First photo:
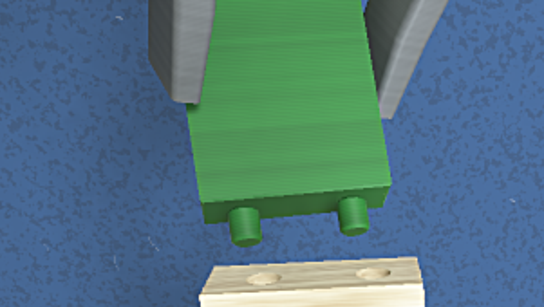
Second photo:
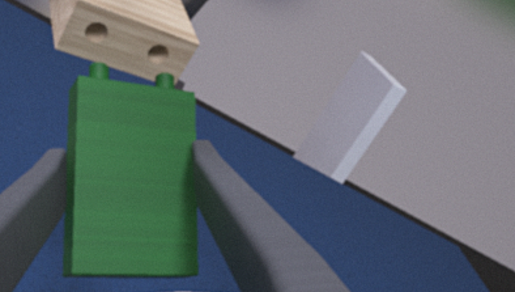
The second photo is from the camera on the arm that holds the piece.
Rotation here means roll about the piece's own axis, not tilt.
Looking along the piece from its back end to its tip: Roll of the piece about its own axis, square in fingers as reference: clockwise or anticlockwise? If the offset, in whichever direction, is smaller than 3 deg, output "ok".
clockwise

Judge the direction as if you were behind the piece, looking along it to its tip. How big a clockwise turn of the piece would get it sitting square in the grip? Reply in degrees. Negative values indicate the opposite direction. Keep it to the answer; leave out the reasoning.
-22.4

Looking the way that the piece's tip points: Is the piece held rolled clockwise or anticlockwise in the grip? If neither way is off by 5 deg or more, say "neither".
clockwise
